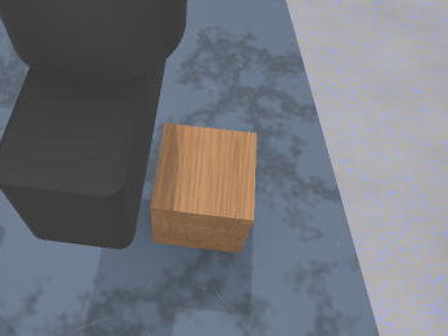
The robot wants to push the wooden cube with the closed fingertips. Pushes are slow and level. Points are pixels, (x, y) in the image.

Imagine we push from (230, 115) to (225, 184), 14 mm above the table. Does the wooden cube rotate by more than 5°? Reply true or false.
true
